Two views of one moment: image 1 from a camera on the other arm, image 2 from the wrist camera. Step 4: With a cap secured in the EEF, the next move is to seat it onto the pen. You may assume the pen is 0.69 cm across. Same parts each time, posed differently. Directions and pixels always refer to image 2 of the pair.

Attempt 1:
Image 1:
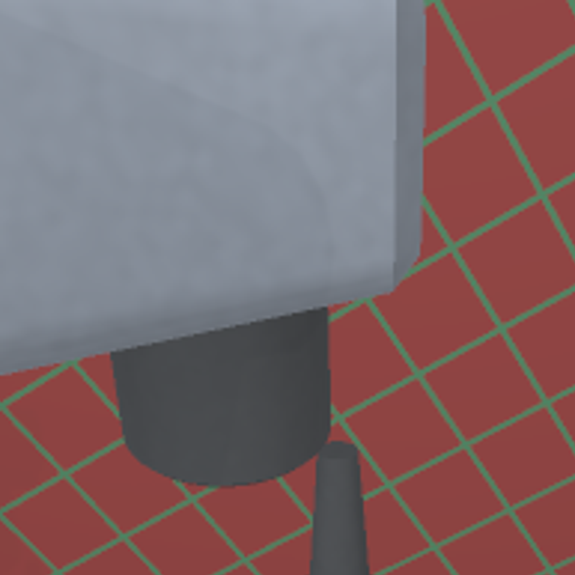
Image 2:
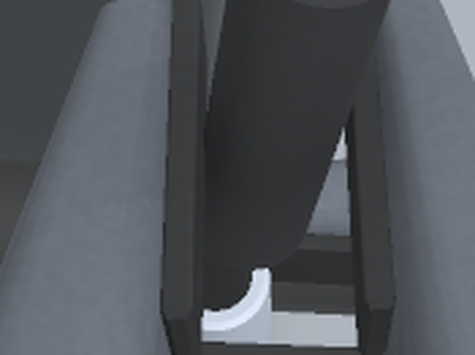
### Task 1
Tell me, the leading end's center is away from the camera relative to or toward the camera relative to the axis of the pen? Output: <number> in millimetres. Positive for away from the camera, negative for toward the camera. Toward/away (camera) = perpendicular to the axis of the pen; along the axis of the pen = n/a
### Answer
-5
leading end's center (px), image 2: [249, 215]
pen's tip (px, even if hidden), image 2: [204, 176]

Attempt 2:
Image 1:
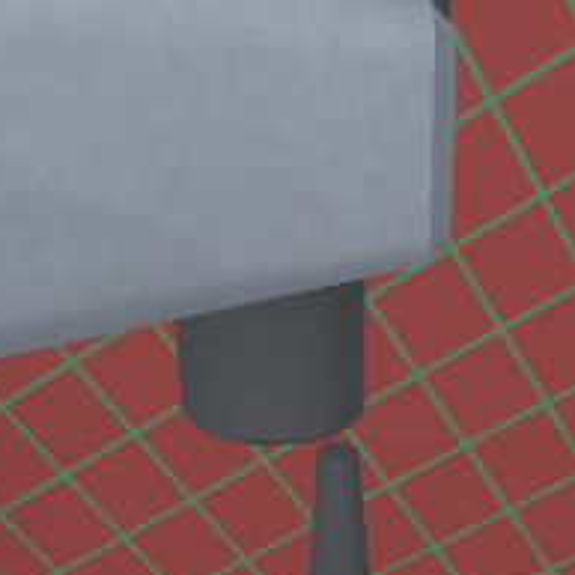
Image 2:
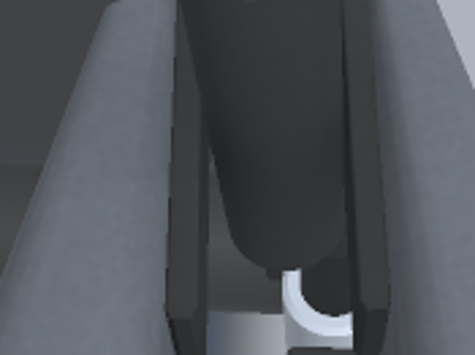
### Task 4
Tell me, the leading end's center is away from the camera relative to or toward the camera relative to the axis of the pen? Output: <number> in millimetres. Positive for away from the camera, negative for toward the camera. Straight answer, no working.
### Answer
-3
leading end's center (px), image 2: [287, 216]
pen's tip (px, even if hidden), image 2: [337, 178]

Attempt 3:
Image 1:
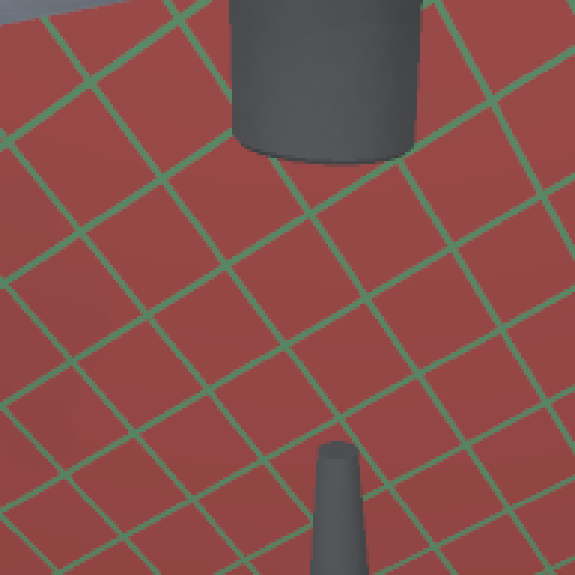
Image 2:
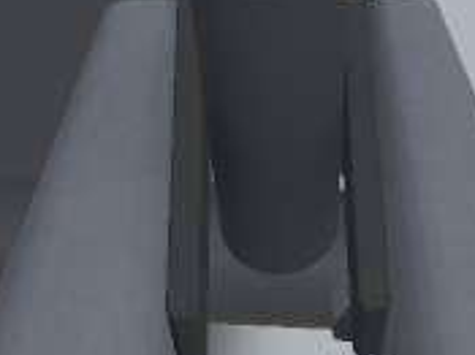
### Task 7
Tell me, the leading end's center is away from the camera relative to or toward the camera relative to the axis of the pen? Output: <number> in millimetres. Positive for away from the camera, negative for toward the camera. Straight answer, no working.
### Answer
-2
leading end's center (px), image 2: [280, 220]
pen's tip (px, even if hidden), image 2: [423, 265]

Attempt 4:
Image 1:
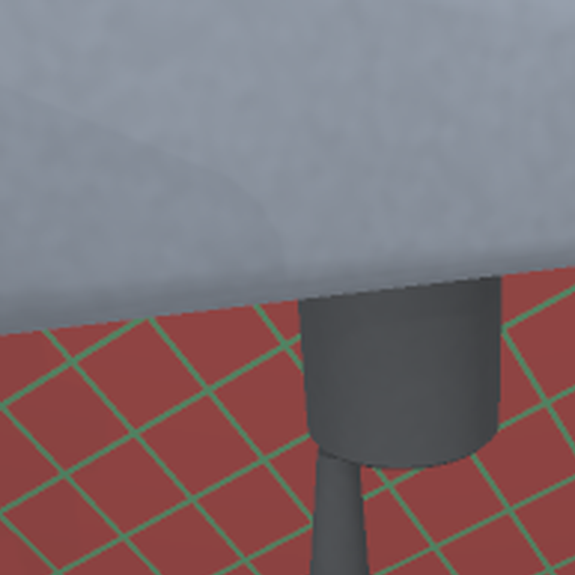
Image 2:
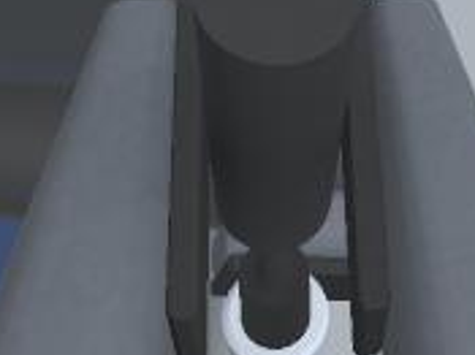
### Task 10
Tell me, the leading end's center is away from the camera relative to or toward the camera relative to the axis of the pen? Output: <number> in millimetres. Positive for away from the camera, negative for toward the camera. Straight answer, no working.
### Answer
3
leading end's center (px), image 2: [273, 196]
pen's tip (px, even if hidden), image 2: [273, 240]

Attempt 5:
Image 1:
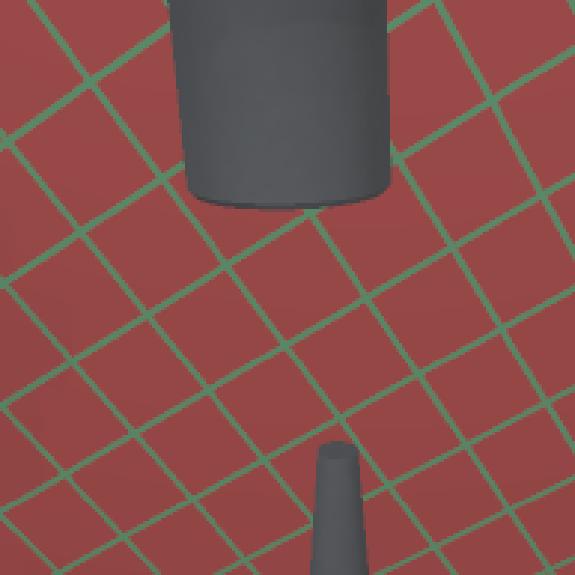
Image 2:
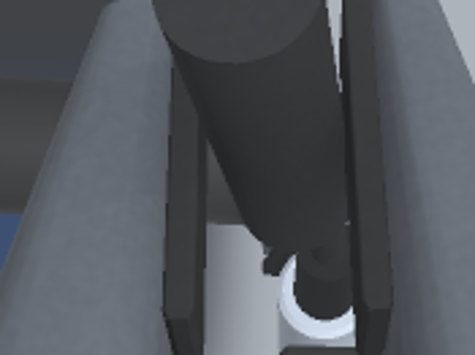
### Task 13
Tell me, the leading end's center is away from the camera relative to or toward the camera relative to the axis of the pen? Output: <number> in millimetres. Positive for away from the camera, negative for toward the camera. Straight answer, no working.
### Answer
-2
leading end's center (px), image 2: [296, 196]
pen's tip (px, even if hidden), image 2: [331, 218]
